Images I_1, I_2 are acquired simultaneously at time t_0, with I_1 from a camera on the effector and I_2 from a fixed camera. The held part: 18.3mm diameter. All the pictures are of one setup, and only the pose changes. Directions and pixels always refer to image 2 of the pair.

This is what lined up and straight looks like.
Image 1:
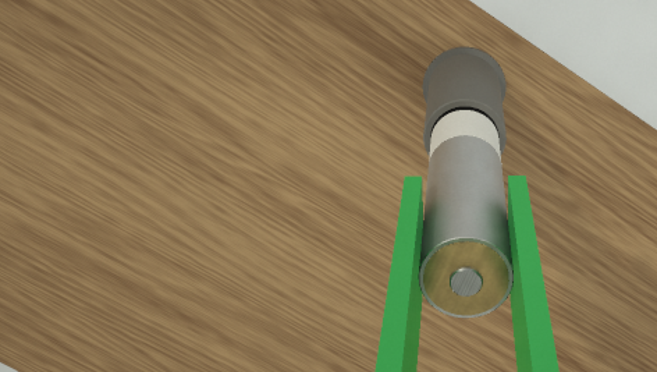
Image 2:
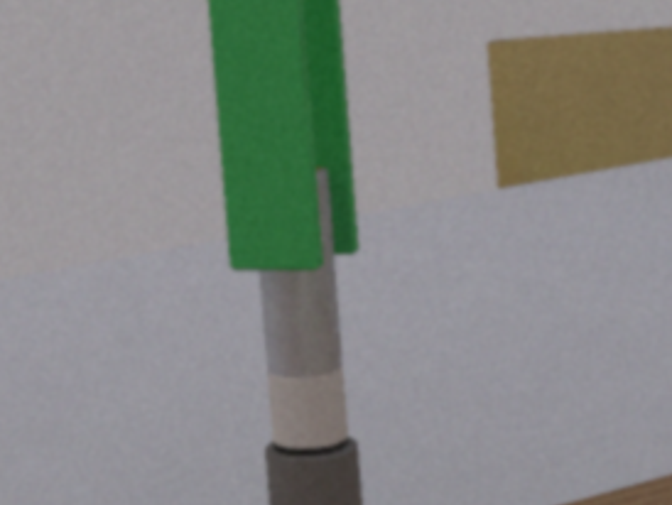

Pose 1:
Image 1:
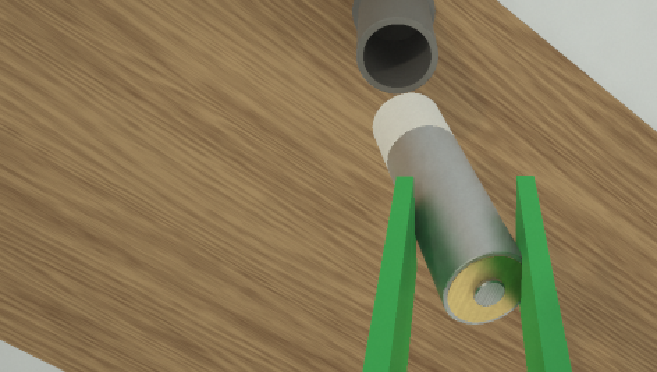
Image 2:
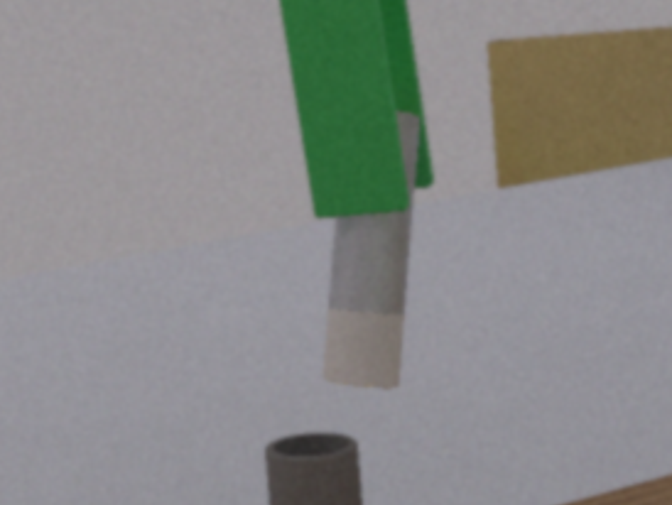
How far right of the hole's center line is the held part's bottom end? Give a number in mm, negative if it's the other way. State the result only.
12.9
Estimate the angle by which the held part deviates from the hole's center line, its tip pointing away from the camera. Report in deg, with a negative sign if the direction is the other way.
-9
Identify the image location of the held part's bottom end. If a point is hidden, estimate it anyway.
[360, 383]
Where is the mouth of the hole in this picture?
[311, 445]
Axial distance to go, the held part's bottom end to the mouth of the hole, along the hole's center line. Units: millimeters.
14.8 mm

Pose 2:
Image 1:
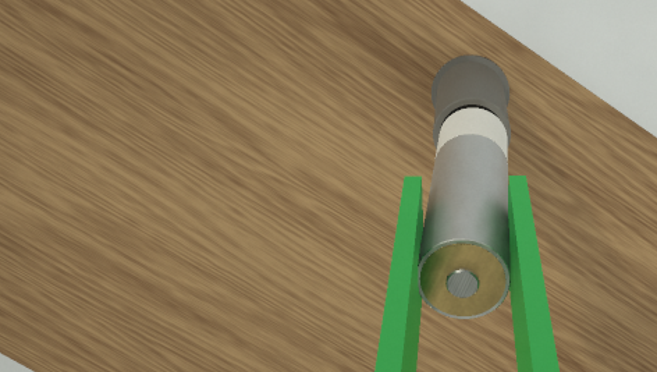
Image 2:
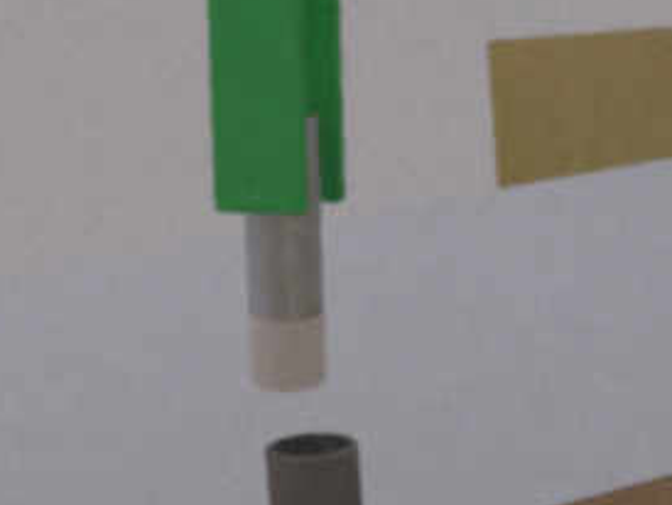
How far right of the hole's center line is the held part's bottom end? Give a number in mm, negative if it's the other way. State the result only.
-4.2
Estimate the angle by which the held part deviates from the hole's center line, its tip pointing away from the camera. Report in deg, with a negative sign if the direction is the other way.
4
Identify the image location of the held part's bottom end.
[288, 381]
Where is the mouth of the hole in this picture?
[311, 445]
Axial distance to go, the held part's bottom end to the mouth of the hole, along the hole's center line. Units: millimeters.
15.4 mm

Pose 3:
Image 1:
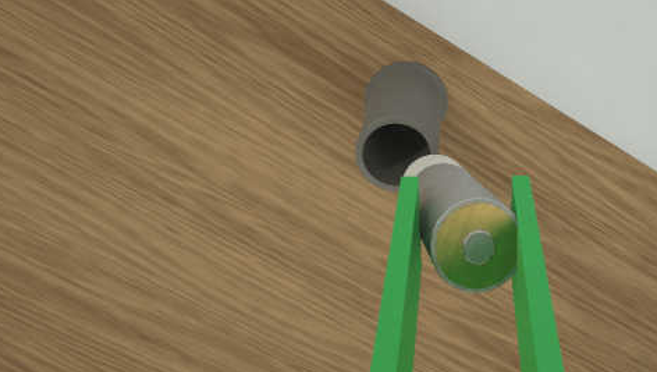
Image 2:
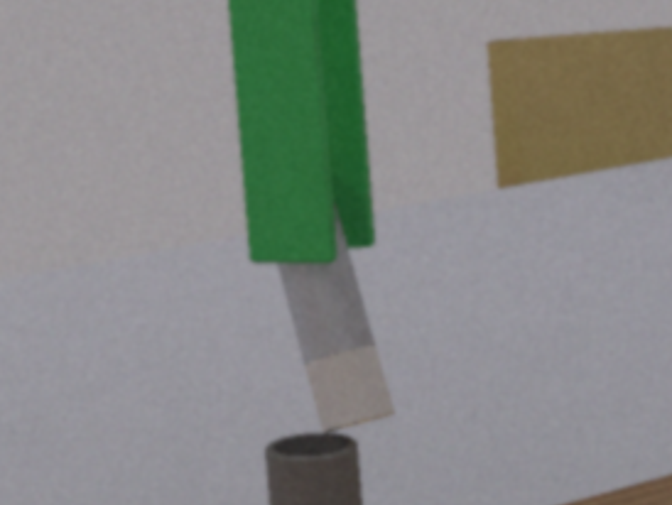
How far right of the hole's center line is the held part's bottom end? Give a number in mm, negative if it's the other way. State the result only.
12.0
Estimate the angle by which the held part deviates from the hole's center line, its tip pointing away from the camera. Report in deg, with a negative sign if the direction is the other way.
-17
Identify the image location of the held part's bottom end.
[359, 423]
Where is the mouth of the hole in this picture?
[311, 445]
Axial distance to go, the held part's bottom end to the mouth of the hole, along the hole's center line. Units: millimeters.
3.0 mm
